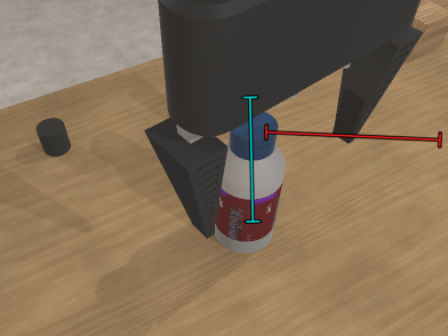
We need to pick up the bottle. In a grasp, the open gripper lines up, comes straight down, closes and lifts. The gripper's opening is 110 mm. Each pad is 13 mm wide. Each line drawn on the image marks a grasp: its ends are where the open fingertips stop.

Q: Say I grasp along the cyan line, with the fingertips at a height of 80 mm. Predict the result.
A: It's held firmly, and lifts cleanly.
